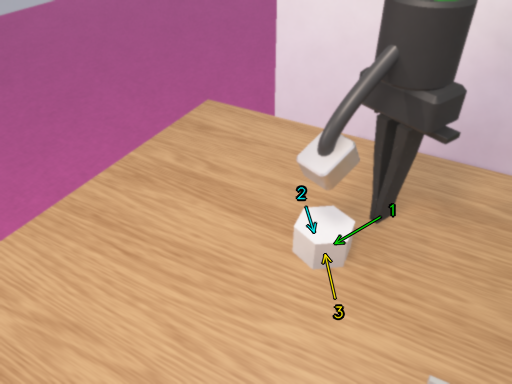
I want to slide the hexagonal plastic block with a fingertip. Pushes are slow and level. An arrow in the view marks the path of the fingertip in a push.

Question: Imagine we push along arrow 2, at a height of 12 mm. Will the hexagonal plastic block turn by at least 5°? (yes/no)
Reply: yes

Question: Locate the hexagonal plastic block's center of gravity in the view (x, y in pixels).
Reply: (323, 236)
